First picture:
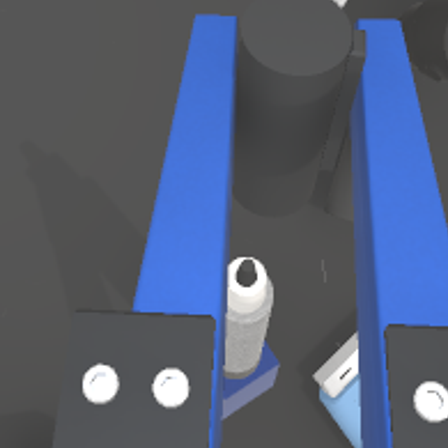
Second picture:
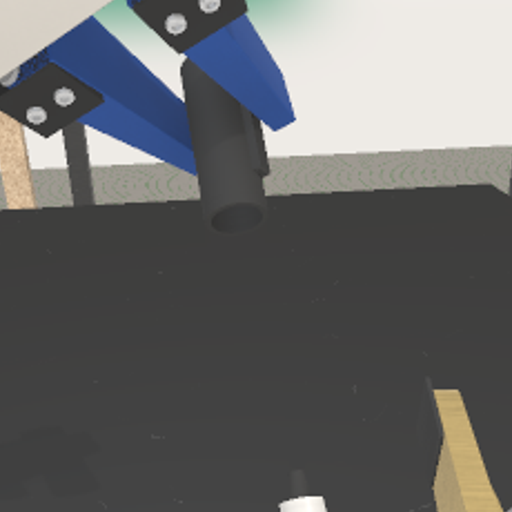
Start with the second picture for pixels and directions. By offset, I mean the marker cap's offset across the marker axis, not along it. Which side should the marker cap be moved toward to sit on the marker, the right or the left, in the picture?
right
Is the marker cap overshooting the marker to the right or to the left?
left
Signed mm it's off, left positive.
3.5 mm
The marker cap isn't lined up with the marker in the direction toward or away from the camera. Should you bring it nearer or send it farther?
Farther
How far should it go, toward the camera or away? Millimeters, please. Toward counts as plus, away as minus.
-9.2 mm
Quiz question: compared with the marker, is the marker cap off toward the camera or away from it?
Toward it
